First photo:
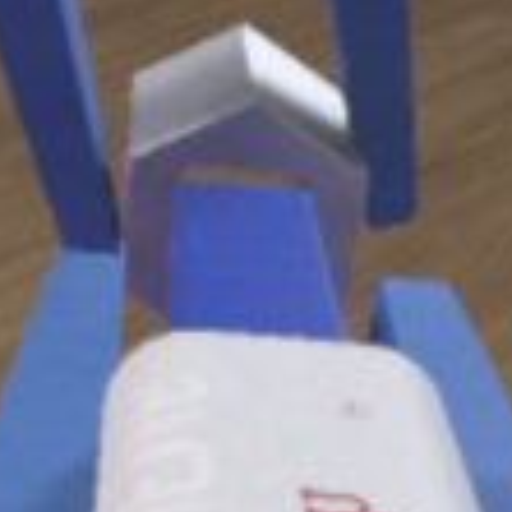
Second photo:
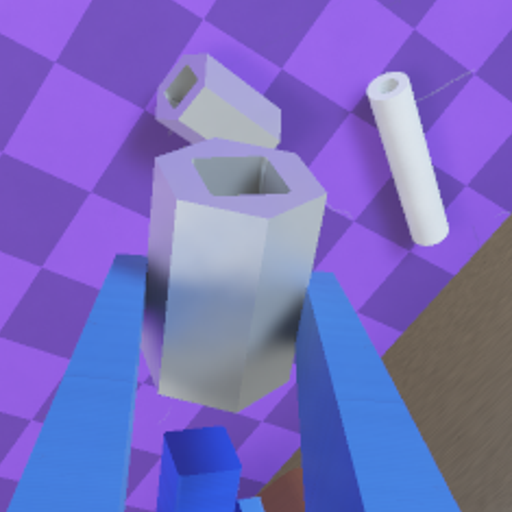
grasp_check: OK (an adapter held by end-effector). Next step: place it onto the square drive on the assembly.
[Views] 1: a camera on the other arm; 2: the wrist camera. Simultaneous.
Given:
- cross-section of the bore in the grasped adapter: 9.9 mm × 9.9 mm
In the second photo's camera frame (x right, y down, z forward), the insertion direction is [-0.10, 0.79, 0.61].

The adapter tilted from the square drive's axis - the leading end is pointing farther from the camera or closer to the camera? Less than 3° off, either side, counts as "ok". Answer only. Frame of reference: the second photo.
ok
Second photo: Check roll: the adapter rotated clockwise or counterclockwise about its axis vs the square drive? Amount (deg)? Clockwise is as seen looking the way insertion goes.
0°
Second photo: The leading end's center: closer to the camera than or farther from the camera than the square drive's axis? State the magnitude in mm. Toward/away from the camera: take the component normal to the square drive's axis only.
Farther, 3 mm
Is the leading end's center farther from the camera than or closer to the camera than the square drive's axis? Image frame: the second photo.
Farther
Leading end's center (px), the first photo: (241, 233)
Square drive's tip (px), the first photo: (238, 251)
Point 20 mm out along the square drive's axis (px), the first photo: (230, 178)
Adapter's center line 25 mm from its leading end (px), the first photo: (232, 152)
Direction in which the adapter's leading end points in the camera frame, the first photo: [0.00, 0.41, -0.91]
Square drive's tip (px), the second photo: (202, 450)
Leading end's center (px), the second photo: (213, 365)
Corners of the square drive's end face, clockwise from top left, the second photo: (162, 432), (224, 425), (243, 468), (179, 476)
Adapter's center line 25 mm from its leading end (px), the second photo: (236, 203)
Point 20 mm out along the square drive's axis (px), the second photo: (217, 338)
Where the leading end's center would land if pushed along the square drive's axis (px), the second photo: (203, 437)
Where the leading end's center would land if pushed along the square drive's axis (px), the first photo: (247, 286)
